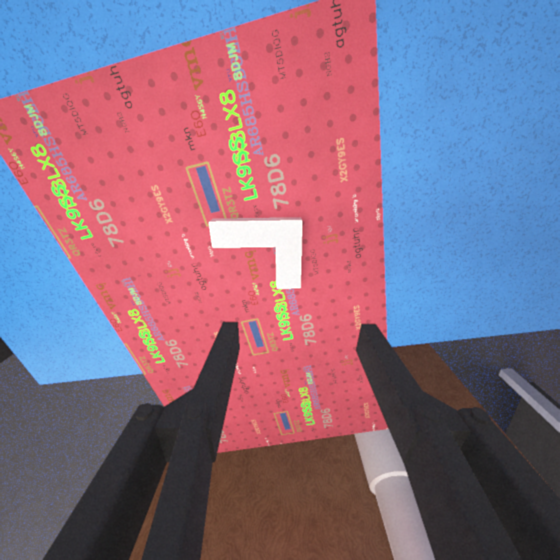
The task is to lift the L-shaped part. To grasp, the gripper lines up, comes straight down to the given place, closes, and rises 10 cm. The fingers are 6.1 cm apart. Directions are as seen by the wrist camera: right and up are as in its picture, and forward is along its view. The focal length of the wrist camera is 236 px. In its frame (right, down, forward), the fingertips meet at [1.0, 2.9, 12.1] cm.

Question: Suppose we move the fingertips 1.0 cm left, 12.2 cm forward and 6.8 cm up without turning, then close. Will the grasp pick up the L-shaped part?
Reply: No

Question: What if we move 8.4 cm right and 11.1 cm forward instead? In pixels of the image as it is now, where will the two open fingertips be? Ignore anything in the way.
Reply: [344, 309] and [406, 310]

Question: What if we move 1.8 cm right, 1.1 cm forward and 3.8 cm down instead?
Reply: [275, 399] and [384, 400]

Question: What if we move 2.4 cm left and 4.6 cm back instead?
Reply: [137, 370] and [329, 372]

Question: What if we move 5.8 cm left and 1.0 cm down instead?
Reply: [125, 356] and [245, 358]

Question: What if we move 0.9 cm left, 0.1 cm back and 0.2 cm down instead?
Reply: [220, 340] and [340, 341]

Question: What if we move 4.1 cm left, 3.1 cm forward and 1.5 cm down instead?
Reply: [183, 347] and [278, 348]

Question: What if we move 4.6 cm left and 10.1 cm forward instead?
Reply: [208, 310] and [273, 311]

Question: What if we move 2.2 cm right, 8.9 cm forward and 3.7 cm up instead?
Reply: [281, 270] and [349, 271]
